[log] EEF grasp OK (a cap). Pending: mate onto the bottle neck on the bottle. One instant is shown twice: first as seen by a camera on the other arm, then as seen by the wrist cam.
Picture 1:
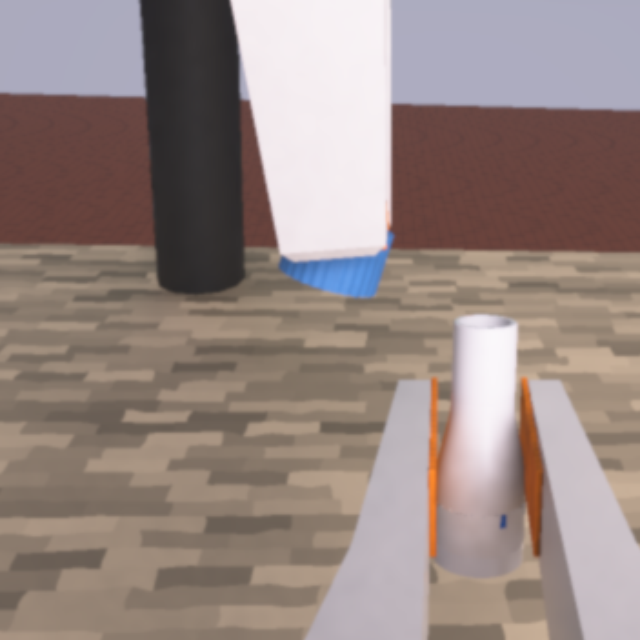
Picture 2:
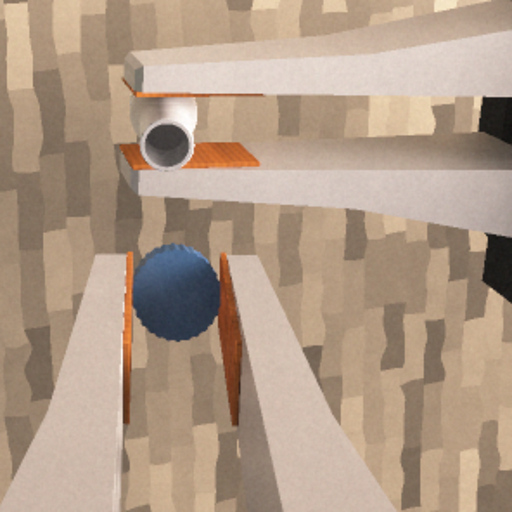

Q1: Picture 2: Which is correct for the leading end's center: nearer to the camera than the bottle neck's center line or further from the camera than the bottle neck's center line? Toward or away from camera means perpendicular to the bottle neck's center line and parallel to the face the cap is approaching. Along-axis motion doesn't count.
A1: Further

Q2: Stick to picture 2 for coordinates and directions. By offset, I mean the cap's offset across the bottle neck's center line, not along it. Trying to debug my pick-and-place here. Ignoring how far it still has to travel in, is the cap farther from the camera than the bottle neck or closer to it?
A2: Farther

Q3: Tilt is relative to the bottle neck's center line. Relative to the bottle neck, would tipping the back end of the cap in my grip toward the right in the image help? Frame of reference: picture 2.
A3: No

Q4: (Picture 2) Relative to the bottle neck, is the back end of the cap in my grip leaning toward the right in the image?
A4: Yes

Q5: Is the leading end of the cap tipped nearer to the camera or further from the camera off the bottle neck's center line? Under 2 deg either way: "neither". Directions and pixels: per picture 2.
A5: Further

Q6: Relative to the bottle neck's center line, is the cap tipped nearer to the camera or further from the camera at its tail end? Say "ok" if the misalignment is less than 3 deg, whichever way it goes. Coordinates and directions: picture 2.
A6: Nearer

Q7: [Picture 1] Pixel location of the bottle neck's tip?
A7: x=485, y=321

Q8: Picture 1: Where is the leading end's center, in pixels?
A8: x=327, y=279

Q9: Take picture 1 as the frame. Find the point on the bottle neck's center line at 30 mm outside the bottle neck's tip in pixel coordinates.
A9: x=490, y=169

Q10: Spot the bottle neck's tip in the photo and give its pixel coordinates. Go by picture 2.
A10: x=166, y=145

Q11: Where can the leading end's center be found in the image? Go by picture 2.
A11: x=174, y=286

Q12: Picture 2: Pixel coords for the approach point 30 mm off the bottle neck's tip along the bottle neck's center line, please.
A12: x=171, y=186

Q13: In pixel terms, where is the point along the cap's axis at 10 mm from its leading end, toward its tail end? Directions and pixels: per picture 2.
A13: x=176, y=293

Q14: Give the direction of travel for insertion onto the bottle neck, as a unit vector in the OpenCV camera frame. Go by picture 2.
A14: [0.01, -0.19, 0.98]

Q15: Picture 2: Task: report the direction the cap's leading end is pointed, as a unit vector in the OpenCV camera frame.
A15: [0.00, 0.09, 1.00]

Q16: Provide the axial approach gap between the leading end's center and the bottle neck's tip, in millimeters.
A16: 8

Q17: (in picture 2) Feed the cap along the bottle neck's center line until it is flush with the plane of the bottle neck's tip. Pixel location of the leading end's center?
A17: x=172, y=271

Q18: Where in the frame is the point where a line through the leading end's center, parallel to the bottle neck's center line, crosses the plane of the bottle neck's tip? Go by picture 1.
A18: x=326, y=320

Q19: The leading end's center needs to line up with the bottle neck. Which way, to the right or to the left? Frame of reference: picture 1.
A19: Right

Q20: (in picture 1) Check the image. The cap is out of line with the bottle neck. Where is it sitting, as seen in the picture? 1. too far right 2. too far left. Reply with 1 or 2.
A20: 2
